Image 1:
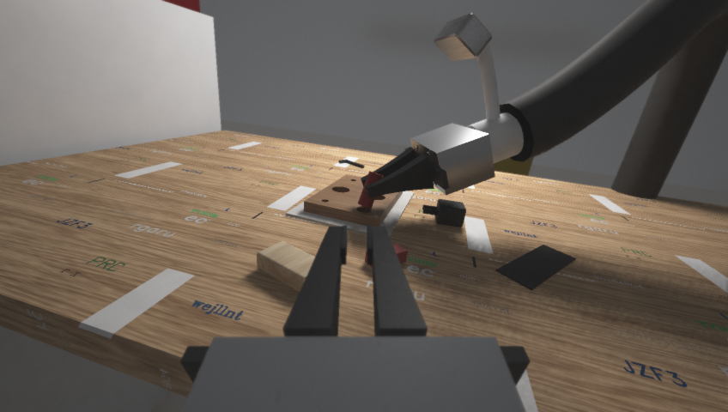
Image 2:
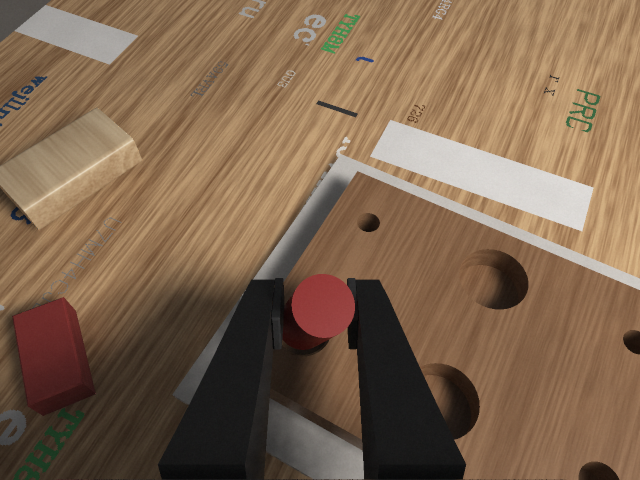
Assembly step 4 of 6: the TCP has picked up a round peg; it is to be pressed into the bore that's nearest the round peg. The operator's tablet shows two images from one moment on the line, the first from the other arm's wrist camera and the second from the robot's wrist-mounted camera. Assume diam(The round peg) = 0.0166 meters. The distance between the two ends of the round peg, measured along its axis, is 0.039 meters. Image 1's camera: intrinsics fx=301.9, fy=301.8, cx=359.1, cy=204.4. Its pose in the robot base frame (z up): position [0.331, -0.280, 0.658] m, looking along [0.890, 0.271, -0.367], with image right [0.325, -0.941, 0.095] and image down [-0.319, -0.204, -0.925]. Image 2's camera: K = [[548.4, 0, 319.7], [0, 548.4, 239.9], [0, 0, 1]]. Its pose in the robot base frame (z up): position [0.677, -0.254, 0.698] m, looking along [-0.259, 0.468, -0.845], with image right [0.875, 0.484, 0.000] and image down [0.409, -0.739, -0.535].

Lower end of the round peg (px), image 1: [364, 205]
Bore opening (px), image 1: [364, 209]
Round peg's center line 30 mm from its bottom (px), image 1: [373, 180]
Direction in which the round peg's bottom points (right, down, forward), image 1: [-0.34, 0.93, 0.14]
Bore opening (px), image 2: [303, 329]
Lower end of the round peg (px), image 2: [302, 323]
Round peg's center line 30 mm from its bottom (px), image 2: [318, 310]
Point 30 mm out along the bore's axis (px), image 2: [300, 287]
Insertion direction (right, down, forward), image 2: [0.00, 0.53, 0.85]
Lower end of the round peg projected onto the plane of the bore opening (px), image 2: [303, 329]
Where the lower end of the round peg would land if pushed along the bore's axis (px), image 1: [364, 209]
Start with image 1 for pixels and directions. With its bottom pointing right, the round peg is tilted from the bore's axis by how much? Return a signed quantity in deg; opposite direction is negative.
-14
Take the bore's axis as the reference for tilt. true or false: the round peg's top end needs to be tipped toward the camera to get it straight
true
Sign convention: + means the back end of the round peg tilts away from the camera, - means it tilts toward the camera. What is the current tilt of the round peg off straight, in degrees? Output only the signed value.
+14
